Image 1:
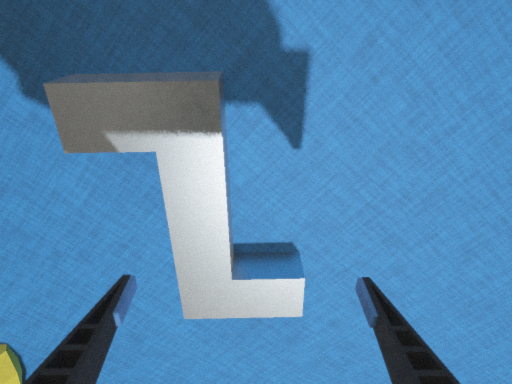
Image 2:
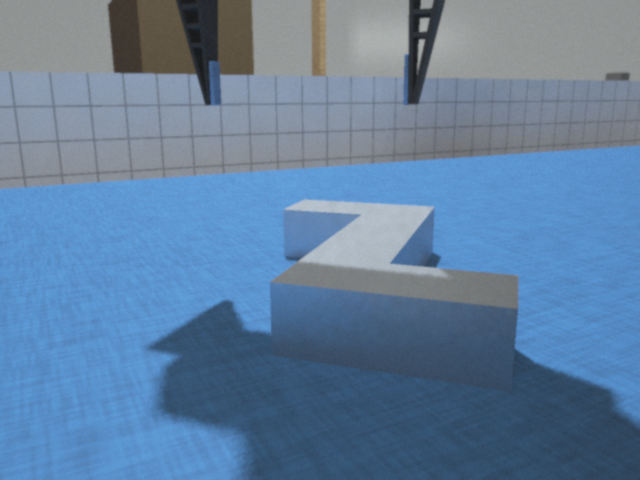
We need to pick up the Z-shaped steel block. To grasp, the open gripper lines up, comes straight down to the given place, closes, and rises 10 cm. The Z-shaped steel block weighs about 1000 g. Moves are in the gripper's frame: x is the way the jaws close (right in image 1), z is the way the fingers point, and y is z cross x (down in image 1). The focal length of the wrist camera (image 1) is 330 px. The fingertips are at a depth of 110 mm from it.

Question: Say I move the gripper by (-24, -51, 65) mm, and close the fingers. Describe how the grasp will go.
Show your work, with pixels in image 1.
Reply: Open fingertips: (109, 82) and (279, 86)
Their height above the table: 6 mm
Way in: a finger hits the Z-shaped steel block at (91, 96).
Answer: A finger hits the Z-shaped steel block on the way in.

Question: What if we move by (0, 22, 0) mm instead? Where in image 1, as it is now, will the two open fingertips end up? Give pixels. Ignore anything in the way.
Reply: (145, 326) and (345, 328)

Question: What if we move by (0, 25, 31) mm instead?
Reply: (165, 274) and (327, 276)
